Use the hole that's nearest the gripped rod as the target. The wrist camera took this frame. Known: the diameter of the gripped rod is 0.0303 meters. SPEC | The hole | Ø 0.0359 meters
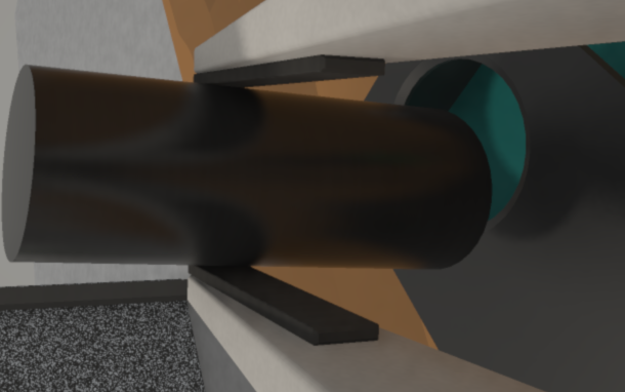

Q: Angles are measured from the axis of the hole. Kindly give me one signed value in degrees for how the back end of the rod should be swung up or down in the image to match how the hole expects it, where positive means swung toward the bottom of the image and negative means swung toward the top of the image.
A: +3°
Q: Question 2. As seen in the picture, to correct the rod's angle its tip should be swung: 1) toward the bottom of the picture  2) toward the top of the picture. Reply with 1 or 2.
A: 2
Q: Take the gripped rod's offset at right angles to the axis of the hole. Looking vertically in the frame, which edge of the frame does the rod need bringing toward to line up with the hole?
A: The top edge
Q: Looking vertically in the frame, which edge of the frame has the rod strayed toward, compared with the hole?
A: The bottom edge
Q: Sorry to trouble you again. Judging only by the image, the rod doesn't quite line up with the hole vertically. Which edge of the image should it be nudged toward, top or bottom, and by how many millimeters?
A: Top, 9 mm
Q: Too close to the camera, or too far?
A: Too close.
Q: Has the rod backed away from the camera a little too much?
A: No
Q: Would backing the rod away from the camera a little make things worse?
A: No
